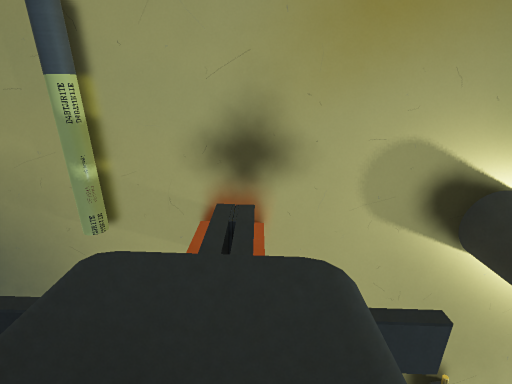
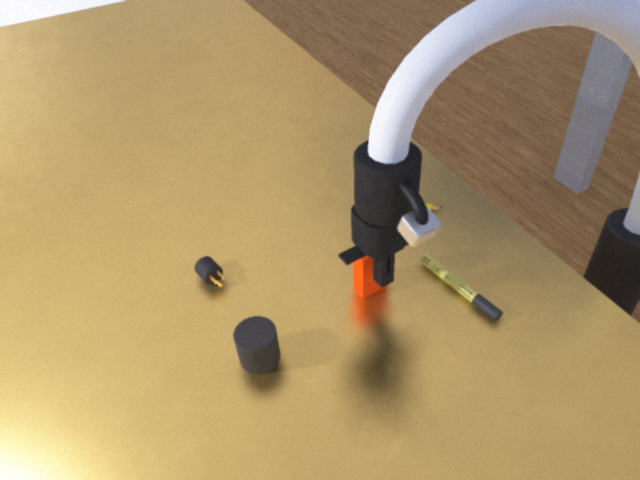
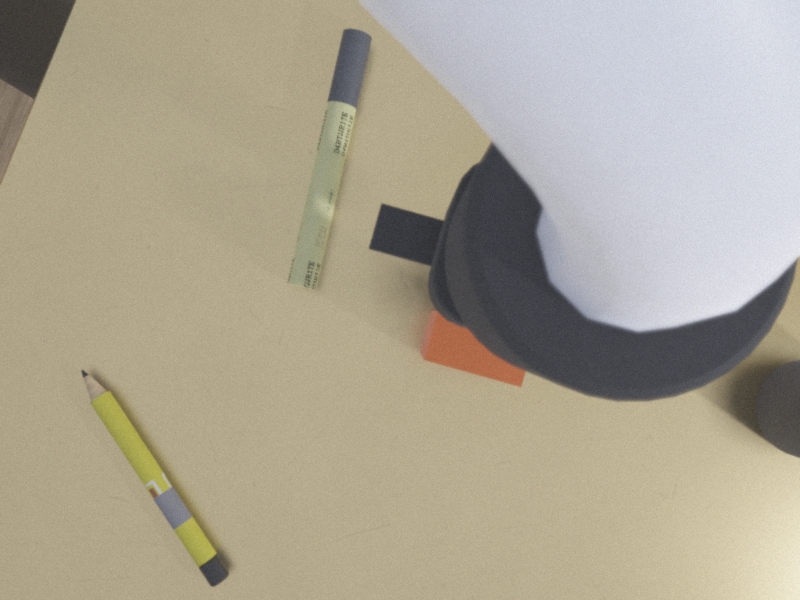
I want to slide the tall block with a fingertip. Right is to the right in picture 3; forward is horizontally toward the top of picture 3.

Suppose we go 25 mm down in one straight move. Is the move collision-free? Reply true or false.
true
